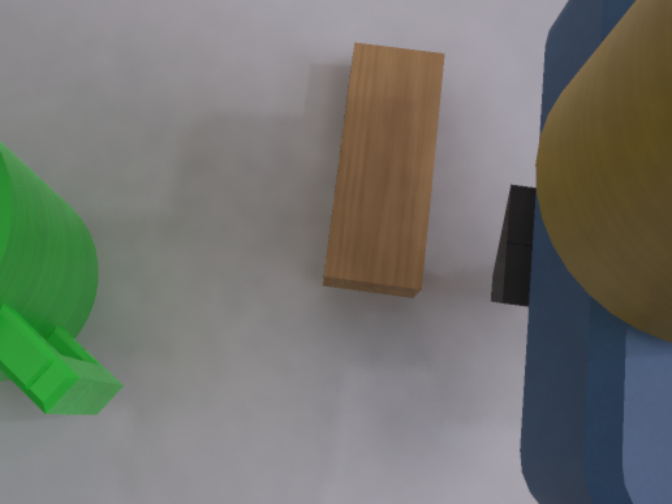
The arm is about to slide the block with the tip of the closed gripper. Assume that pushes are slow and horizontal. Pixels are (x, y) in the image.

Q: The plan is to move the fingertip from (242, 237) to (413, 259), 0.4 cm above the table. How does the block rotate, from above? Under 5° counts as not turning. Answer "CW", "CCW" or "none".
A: CCW
